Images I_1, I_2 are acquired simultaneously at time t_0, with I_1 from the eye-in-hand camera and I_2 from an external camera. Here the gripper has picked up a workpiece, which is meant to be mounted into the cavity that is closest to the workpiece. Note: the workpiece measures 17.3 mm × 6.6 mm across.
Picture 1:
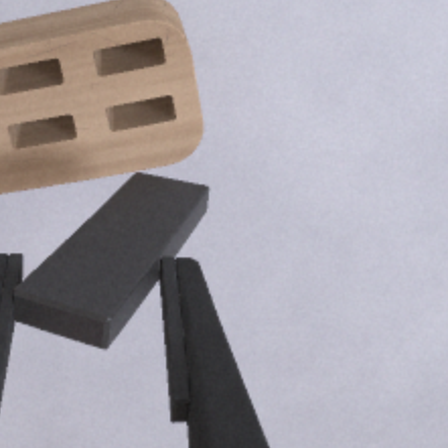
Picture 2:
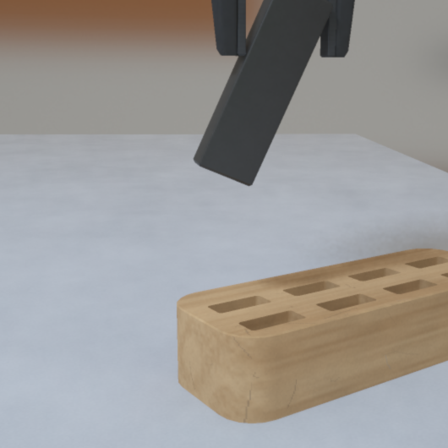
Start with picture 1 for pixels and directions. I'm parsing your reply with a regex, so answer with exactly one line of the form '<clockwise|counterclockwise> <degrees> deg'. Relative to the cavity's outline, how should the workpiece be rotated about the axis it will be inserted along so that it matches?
counterclockwise 13 deg
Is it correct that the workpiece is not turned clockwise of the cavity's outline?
No
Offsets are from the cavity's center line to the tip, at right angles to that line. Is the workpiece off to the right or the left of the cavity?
It's off to the right.
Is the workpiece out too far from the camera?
Yes
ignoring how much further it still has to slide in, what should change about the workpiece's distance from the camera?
make it closer
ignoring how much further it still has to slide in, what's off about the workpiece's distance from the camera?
it's too far
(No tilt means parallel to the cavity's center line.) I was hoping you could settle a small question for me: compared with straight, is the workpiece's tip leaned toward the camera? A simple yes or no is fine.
No
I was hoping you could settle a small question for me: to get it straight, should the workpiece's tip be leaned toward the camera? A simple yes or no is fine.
Yes
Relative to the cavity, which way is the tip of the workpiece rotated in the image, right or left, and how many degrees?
Right, 22 degrees
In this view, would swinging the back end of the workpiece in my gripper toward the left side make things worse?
Yes
